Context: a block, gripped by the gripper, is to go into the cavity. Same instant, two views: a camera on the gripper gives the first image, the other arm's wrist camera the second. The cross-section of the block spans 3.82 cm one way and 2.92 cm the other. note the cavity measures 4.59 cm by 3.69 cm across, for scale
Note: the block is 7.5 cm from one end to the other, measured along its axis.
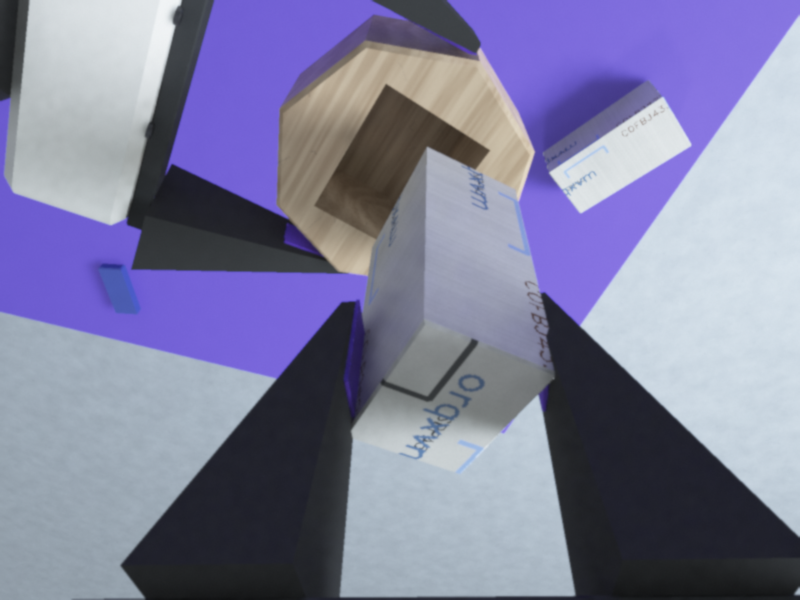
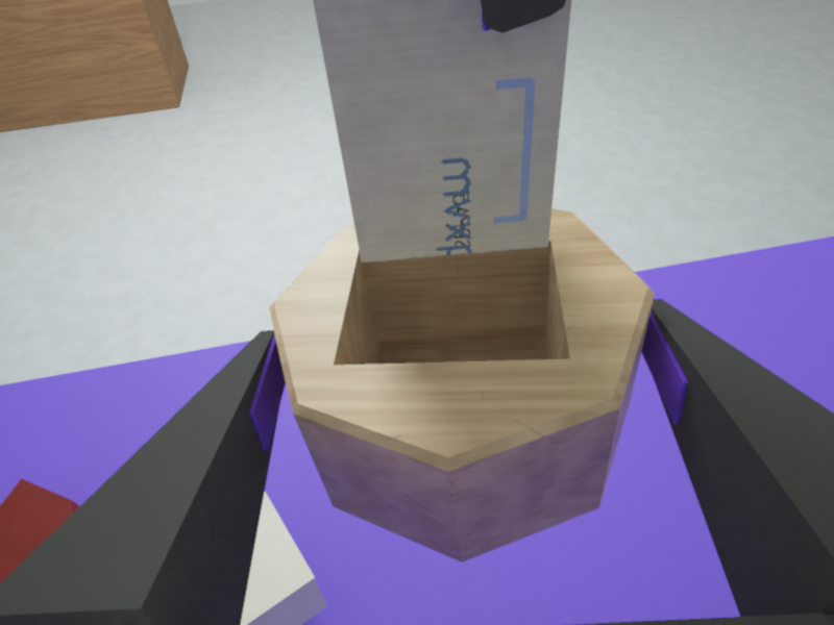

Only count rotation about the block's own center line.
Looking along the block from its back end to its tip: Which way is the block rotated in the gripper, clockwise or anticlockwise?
clockwise
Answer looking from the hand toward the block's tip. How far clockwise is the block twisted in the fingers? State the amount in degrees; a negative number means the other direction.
31
